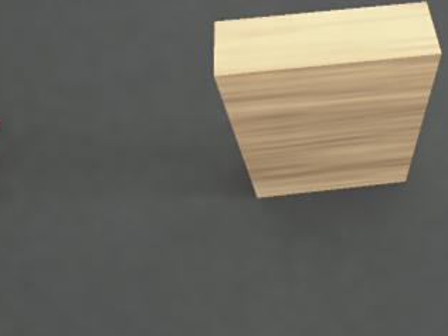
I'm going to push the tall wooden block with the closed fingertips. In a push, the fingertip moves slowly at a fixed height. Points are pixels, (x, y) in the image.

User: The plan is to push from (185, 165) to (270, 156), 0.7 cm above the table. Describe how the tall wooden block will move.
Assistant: It slides along with almost no turn.
